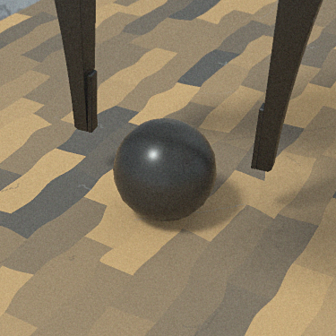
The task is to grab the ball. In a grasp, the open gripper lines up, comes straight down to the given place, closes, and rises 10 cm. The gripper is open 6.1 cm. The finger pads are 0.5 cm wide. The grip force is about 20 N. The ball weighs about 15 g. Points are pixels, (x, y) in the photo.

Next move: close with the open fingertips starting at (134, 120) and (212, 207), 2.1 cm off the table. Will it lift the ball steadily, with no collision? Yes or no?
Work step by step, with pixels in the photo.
Way in: clear.
The fingers overlap it by 1.6 cm from their tips.
Width at the pads: 3.5 cm
Once gripped, the pads press on it about 10° from head-on.
Weight: about 15 g
Center of mass: (164, 169), 0.3 cm horizontally from the middle of where it's gripped
The pads can hold that.
Answer: Yes
